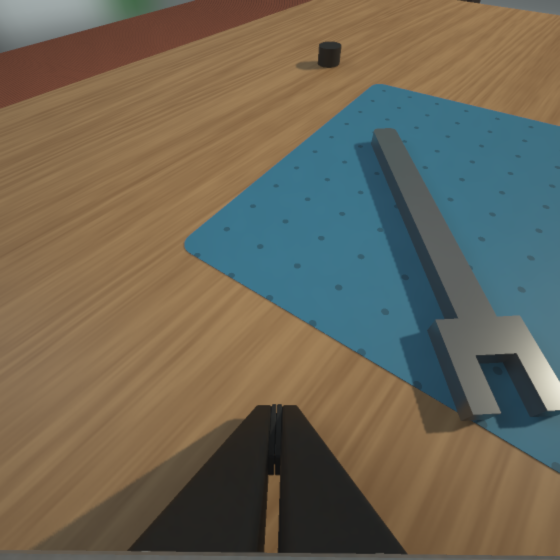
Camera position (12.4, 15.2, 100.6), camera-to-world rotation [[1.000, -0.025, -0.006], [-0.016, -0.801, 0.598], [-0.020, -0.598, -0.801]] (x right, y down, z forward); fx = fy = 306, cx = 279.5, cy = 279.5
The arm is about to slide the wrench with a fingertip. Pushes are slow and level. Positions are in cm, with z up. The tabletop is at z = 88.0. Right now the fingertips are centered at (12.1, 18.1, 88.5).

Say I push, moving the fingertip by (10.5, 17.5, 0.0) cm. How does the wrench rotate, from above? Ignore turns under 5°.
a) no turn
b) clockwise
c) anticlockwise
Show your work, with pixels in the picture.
The push goes from (277, 411) to (421, 149).
In the picture, it goes mostly up.
The center of mass is at (431, 238).
The push's line passes left of the center of mass.
Pushing up, left of the center of mass, turns it clockwise.
Answer: b

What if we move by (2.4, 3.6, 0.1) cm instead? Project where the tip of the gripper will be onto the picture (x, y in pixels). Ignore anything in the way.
(329, 324)
